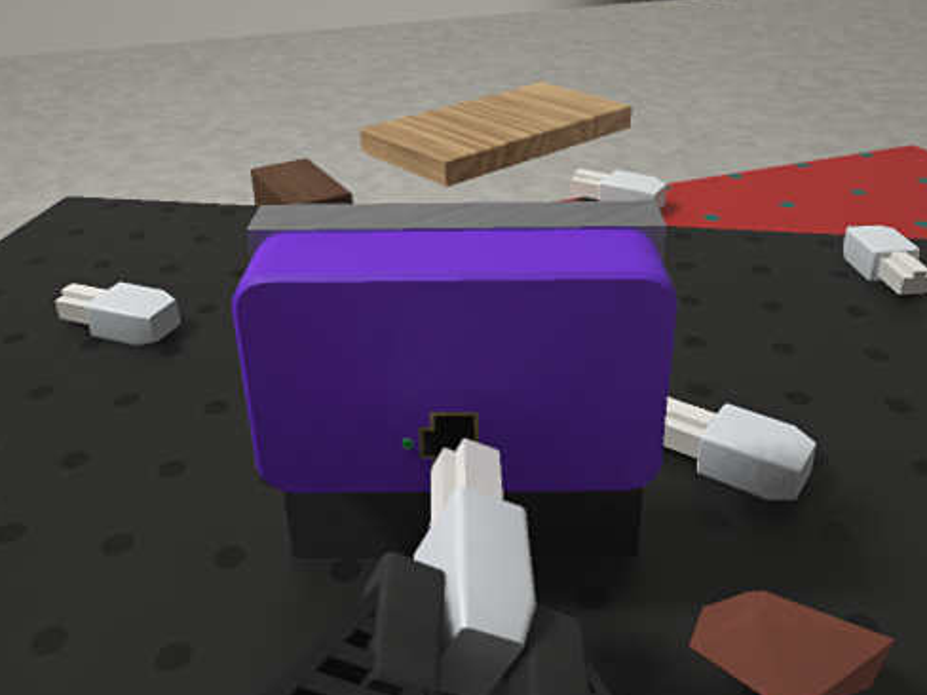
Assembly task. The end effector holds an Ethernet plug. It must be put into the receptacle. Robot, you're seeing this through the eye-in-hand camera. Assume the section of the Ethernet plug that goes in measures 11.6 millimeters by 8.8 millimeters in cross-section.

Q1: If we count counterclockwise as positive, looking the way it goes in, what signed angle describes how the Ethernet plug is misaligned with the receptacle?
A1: -27°
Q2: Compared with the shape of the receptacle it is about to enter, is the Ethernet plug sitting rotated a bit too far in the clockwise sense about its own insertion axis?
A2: Yes
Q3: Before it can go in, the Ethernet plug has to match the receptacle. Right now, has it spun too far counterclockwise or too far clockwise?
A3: clockwise
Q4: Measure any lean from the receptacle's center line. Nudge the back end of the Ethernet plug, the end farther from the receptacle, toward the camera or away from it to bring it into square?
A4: Toward the camera
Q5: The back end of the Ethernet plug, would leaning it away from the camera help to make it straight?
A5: No
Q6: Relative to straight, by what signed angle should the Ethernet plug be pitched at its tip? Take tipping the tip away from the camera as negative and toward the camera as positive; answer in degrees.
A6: -3°
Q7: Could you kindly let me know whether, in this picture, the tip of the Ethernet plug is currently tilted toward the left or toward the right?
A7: The tip is tilted toward the left.
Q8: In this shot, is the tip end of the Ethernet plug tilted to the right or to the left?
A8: It's tilted to the left.
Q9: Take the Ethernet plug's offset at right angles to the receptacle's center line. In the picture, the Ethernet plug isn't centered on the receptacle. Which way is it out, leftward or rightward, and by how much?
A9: Rightward, 2 mm
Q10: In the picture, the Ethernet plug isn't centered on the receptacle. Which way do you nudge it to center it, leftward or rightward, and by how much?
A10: Leftward, 2 mm
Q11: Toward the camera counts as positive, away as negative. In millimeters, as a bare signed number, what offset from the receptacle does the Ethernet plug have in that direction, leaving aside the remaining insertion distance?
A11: 2
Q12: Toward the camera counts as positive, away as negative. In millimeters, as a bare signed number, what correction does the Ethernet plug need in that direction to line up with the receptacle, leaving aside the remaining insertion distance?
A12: -2
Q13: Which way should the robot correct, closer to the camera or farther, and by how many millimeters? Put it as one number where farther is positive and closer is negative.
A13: +2 mm
